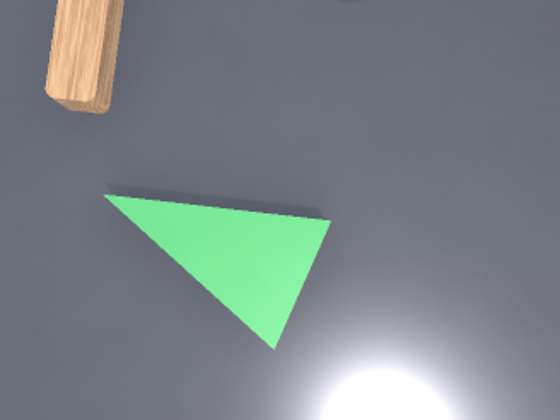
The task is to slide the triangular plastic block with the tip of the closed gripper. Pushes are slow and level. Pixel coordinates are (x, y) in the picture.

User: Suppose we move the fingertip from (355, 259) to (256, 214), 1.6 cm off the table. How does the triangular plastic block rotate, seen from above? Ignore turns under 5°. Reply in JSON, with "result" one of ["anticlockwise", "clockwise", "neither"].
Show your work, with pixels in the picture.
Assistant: In the picture, it goes mostly left.
The center of mass is at (237, 254).
The push's line passes above the center of mass.
Pushing left, above the center of mass, turns it counterclockwise.
Answer: {"result": "anticlockwise"}
